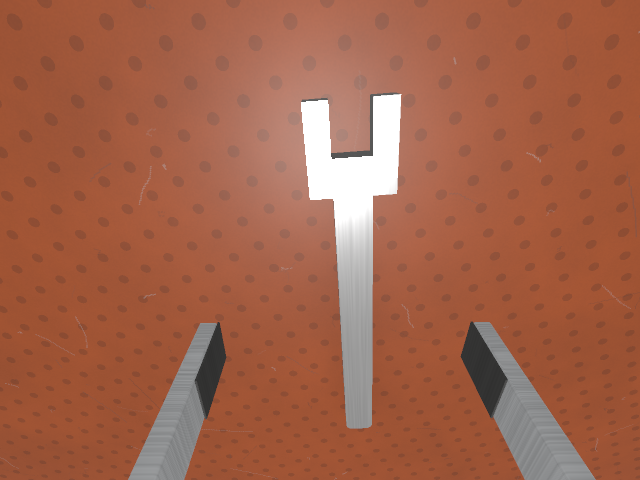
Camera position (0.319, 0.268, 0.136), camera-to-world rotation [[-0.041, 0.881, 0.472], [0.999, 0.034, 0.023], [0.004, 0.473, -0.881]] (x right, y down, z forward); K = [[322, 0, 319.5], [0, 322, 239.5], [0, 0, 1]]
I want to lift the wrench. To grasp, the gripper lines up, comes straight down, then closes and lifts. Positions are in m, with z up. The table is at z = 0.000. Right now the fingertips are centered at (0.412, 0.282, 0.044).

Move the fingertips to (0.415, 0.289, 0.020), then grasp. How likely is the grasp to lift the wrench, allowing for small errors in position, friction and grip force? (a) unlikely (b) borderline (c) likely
a
